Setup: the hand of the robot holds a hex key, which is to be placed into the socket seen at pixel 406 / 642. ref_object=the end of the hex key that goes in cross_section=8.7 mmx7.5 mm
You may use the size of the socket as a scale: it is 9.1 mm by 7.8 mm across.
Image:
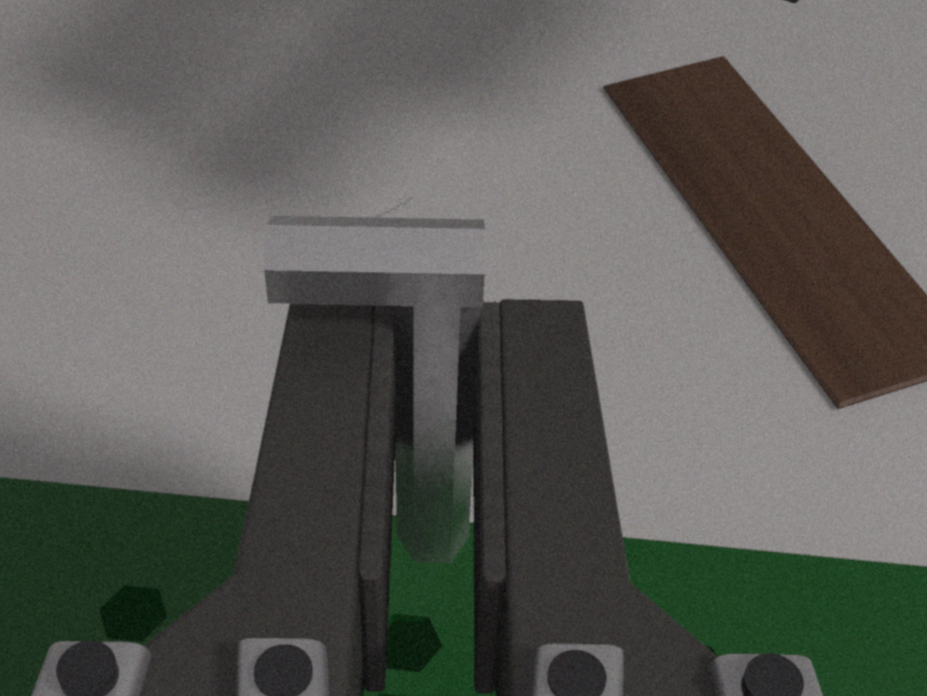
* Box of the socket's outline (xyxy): [372, 613, 441, 671]
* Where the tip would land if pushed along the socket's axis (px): [435, 599]
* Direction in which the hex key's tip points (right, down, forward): [-0.01, 0.67, 0.74]
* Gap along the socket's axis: 14 mm
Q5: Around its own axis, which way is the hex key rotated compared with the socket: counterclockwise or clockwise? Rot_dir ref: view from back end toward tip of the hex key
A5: Counterclockwise
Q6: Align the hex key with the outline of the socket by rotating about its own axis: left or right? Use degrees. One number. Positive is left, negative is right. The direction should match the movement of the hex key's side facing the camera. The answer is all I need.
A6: +7
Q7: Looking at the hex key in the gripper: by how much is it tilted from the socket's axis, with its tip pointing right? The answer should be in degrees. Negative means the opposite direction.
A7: -2
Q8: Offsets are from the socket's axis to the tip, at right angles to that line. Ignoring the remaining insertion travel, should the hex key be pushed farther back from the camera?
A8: No.
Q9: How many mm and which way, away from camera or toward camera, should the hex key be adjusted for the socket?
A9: 6 mm toward the camera.
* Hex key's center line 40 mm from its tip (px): [437, 303]
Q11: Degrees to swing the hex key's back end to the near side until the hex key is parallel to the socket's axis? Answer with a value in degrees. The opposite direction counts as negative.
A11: 0
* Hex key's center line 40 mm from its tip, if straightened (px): [421, 306]
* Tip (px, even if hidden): [432, 538]
